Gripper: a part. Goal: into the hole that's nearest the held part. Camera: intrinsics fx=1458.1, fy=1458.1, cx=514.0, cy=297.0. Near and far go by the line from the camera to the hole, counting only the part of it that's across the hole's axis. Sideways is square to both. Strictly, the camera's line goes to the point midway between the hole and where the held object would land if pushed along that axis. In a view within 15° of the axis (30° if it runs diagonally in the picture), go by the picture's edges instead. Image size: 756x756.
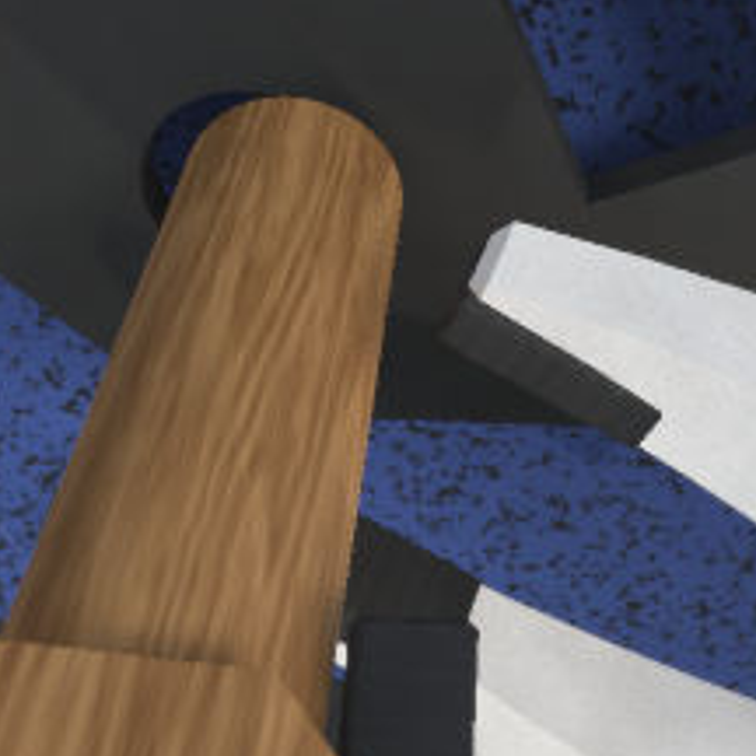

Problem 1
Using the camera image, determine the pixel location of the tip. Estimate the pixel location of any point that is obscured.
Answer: x=293, y=193
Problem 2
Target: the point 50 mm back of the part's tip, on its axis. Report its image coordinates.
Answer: x=223, y=458
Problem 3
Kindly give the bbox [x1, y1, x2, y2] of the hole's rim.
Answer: [141, 91, 362, 281]
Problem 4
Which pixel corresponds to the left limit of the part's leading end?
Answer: x=188, y=160
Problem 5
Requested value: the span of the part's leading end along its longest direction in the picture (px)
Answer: 219 px
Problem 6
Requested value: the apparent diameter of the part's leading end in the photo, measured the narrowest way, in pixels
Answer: 182 px
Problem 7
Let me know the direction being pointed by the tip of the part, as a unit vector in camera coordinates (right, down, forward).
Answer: [0.01, -0.58, 0.82]
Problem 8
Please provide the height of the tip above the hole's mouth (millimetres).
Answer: 3.5 mm
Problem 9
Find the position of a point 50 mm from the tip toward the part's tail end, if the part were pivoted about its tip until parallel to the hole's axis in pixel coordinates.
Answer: x=213, y=460
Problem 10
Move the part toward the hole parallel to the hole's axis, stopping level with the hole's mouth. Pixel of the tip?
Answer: x=298, y=179
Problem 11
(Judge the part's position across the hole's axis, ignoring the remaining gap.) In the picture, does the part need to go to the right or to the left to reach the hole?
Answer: It needs to go to the left.
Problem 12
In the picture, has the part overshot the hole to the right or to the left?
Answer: It has overshot to the right.
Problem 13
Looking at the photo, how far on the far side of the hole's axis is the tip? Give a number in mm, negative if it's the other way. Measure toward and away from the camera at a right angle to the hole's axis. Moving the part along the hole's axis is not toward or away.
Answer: -3.9
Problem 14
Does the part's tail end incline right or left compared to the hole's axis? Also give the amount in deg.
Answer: Right, 1°
